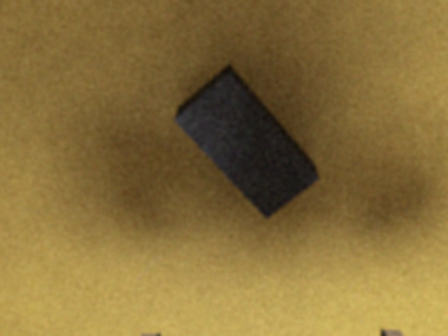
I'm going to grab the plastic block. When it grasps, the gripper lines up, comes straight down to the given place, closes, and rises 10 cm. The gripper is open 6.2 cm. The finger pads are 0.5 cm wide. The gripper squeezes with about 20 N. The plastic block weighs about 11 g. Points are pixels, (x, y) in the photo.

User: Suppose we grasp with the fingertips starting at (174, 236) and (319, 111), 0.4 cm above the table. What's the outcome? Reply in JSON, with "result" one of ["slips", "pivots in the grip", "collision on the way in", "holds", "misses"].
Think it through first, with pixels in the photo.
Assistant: Way in: clear.
The fingers overlap it by 1.0 cm from their tips.
Width at the pads: 2.1 cm
Once gripped, the pads press on it about 10° from head-on.
Weight: about 11 g
Center of mass: (248, 142), 0.8 cm horizontally from the middle of where it's gripped
The pads can hold that.
Answer: {"result": "holds"}
